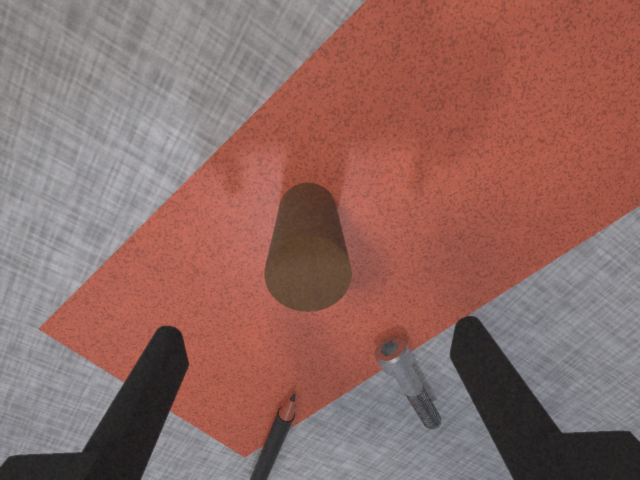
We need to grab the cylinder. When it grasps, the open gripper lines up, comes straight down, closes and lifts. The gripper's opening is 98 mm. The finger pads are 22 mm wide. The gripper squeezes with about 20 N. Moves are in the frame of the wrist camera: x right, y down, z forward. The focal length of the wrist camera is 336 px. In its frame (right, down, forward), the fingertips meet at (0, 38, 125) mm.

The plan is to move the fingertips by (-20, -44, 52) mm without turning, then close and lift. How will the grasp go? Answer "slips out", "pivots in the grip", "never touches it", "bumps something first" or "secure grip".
secure grip
